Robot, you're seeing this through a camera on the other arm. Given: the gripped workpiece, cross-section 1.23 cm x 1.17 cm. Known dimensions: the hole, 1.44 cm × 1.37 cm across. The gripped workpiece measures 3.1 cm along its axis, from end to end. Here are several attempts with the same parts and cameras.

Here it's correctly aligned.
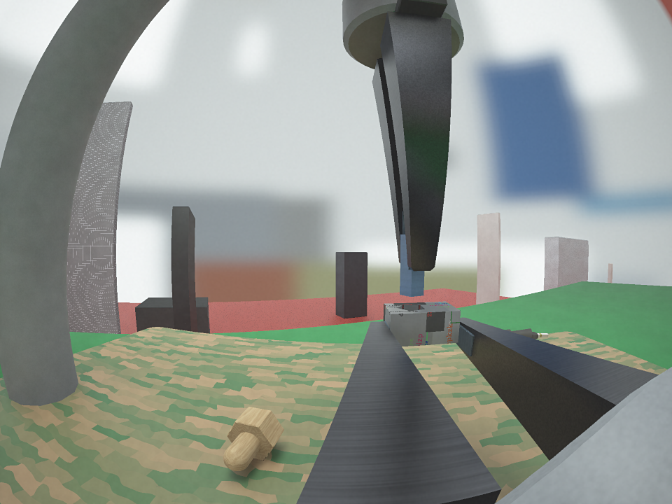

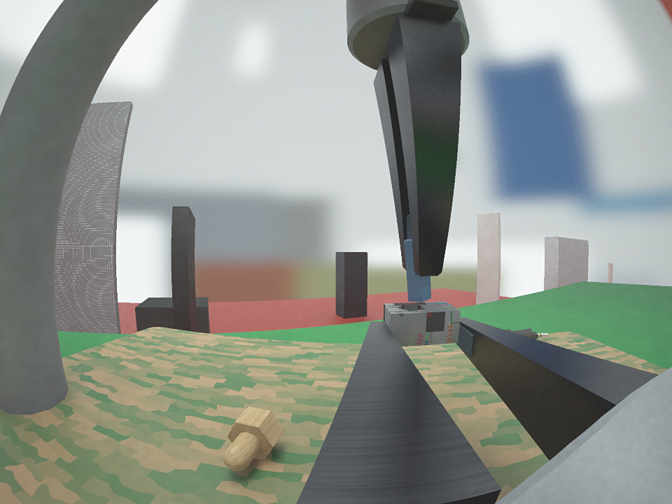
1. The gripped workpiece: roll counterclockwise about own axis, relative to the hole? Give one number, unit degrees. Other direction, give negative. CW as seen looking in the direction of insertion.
17
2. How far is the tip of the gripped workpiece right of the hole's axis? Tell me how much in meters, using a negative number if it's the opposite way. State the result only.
0.004
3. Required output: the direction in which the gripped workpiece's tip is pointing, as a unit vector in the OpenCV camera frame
[0.11, 0.99, 0.11]
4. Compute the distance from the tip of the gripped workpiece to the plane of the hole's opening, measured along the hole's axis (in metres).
0.005 m

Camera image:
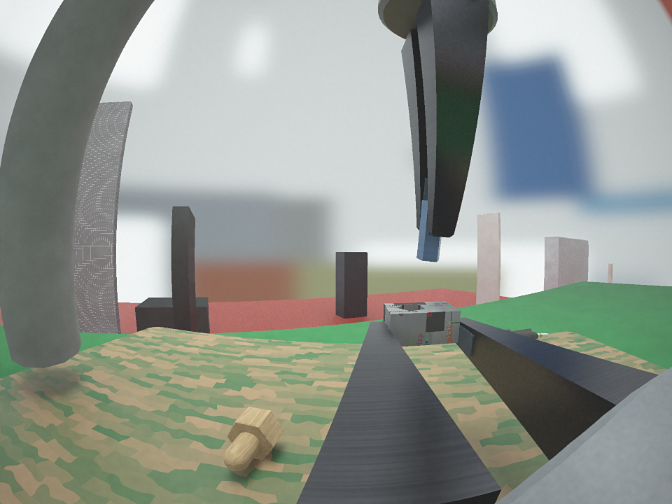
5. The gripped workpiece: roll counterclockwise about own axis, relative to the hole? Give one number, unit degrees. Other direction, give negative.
-27
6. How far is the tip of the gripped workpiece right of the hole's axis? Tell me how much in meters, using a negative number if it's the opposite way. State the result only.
0.008
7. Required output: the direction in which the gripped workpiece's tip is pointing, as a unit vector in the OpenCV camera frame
[-0.07, 0.98, 0.16]
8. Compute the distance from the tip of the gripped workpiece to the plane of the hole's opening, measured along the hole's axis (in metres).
0.024 m

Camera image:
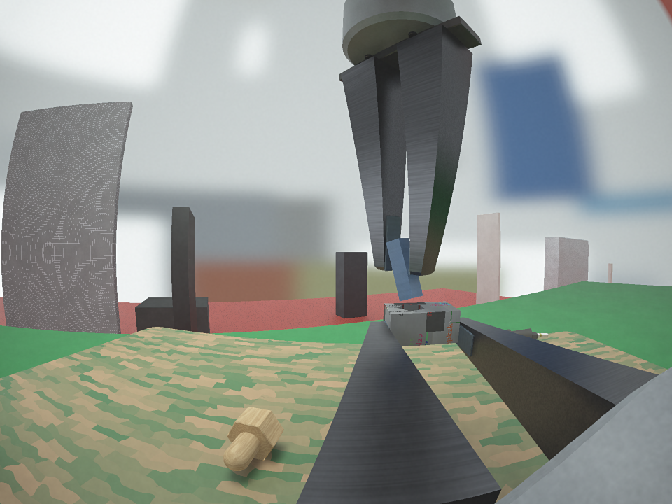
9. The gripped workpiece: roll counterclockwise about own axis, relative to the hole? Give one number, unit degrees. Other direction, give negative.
15
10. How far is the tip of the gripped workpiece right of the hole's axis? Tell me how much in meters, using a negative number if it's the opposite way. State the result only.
0.000
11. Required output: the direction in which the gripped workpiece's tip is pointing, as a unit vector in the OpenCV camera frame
[0.20, 0.96, -0.21]
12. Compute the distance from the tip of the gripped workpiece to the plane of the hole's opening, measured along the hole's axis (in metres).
0.005 m

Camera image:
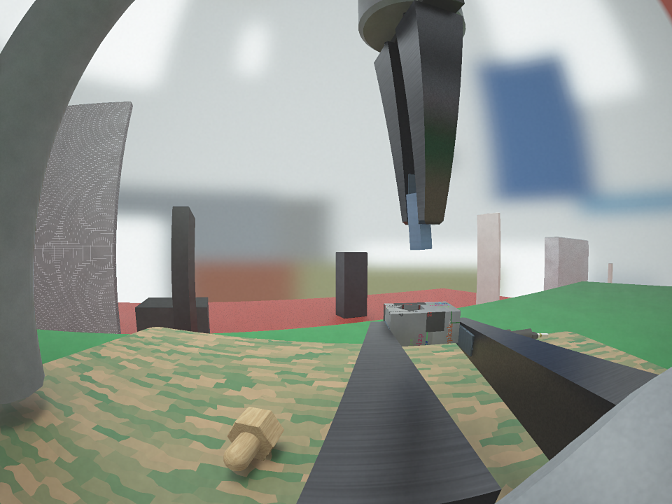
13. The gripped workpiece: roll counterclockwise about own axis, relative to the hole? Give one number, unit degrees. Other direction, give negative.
4
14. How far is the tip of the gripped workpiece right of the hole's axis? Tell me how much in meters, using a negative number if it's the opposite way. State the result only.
0.004
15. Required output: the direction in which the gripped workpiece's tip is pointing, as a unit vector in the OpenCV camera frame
[0.07, 1.00, 0.05]
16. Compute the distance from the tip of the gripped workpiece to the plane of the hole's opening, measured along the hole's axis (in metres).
0.029 m

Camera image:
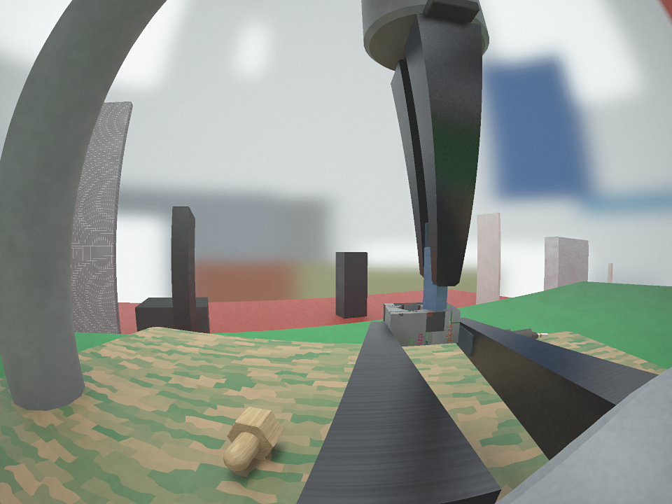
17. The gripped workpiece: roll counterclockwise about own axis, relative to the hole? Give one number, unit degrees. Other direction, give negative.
7
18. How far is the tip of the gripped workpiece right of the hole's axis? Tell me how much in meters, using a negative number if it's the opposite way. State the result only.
0.012
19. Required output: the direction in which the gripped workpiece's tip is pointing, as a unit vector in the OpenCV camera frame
[0.00, 1.00, 0.05]
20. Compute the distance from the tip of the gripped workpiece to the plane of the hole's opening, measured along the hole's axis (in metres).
0.000 m

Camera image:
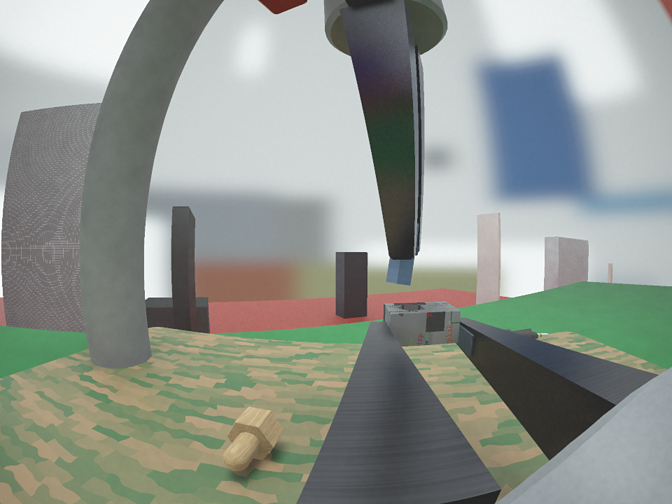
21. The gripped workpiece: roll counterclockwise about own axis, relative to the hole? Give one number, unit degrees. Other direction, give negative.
-3
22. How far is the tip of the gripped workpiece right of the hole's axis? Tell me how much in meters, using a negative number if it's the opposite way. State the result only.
-0.007
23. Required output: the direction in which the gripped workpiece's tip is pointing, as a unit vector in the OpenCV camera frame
[-0.16, 0.99, -0.03]
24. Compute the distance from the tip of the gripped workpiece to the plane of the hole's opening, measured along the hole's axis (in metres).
0.013 m

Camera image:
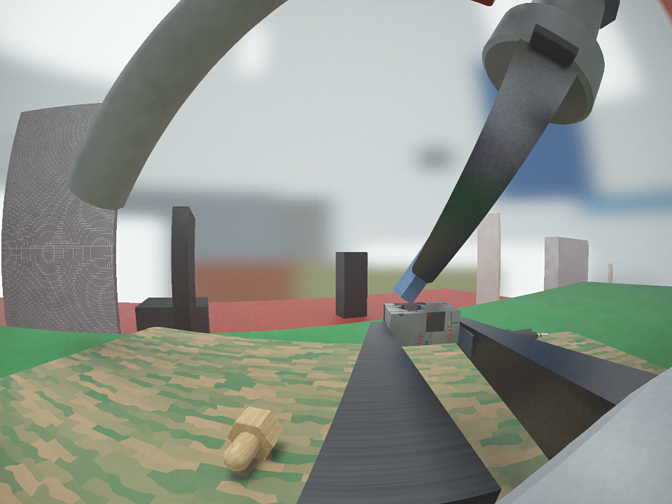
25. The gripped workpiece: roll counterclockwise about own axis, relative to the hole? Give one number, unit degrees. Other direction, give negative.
-9
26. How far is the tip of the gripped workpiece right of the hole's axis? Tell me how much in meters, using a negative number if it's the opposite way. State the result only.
-0.004
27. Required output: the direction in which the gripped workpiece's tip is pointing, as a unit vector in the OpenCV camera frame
[-0.54, 0.82, 0.17]
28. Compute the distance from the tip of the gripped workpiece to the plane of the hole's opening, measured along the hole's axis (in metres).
0.006 m
